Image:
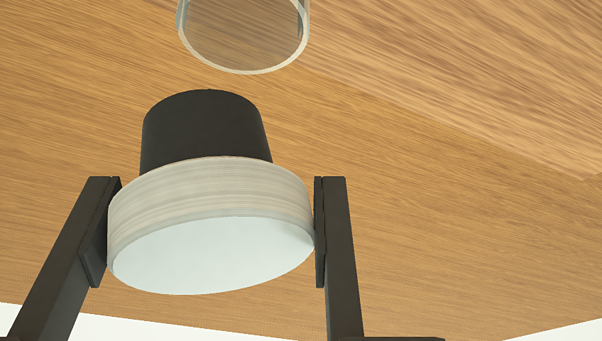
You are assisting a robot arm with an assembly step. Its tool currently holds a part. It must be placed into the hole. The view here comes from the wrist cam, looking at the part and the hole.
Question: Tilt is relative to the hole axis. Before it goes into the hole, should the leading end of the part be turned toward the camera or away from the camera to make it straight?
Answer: toward
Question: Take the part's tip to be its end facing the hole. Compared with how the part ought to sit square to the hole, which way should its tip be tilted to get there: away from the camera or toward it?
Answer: Toward it
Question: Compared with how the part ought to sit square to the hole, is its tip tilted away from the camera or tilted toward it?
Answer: Away from the camera
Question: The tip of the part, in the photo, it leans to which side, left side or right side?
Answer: left
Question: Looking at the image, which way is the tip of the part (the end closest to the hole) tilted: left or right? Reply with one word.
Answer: left
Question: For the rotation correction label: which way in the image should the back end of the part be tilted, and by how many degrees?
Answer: Left, 10°
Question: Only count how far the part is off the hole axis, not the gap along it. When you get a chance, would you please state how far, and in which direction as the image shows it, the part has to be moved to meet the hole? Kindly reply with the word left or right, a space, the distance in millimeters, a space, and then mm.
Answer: right 7.2 mm
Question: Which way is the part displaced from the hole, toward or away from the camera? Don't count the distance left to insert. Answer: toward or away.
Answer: away
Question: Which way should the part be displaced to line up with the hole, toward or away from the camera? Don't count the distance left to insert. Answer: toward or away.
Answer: toward
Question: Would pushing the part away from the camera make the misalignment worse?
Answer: Yes
